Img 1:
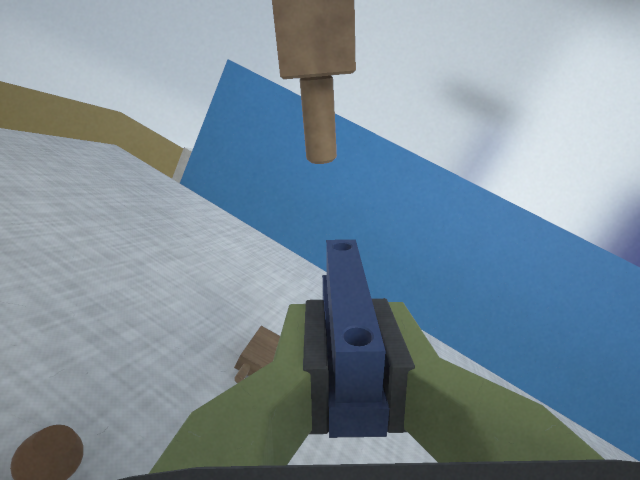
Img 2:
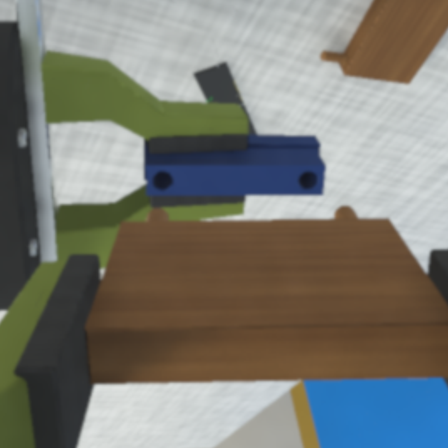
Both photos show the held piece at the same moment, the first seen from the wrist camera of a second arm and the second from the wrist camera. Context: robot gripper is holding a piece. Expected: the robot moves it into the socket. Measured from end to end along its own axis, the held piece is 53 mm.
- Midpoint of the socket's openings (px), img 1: (348, 281)
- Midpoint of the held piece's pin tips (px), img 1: (315, 134)
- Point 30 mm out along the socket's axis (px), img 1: (350, 172)
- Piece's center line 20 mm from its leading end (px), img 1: (308, 32)
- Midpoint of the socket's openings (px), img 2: (236, 180)
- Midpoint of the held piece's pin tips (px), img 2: (251, 215)
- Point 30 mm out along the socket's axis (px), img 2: (246, 227)
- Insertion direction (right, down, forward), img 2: [-0.07, -0.36, 0.93]
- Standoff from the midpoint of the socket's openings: 39 mm
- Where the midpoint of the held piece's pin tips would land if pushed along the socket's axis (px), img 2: (237, 156)
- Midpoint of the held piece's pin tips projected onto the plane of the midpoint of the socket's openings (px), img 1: (318, 282)

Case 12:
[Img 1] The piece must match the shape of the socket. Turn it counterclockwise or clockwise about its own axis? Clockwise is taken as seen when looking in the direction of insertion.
Clockwise

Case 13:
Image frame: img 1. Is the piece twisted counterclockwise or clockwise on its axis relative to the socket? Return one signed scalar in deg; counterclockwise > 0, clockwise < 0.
+2

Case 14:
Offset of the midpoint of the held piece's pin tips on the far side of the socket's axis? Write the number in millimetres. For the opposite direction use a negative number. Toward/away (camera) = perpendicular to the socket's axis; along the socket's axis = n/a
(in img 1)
0

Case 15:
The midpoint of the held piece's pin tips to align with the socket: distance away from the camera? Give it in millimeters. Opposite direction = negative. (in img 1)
0

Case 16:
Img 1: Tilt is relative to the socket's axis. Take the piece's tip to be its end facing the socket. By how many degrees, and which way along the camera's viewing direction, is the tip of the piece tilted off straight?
3° away from the camera

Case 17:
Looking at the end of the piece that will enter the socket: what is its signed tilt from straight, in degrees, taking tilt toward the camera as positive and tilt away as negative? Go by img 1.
-3°
